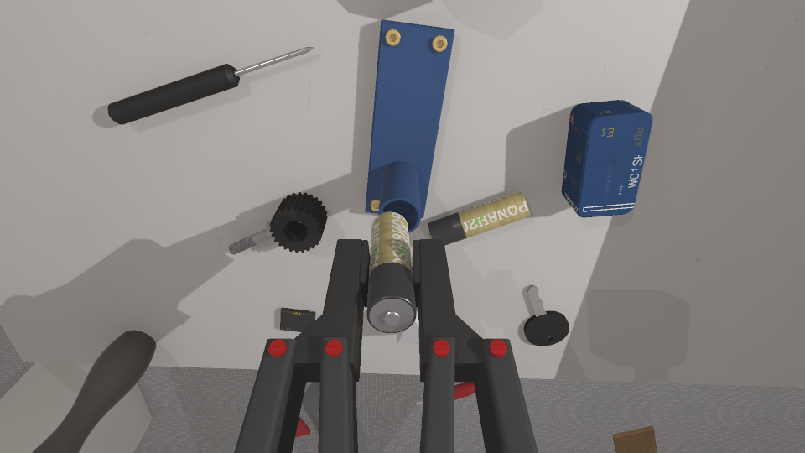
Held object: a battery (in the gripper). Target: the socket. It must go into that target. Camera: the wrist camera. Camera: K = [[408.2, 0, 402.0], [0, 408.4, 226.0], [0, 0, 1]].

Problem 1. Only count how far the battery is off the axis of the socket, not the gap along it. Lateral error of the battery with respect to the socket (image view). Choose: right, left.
Left
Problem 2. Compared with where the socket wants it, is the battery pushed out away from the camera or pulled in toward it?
Pushed out
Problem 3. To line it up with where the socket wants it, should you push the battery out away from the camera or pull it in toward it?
Pull in
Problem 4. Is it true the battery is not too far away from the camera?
No
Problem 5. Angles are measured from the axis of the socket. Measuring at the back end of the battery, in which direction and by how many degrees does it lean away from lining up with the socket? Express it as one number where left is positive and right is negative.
-2°
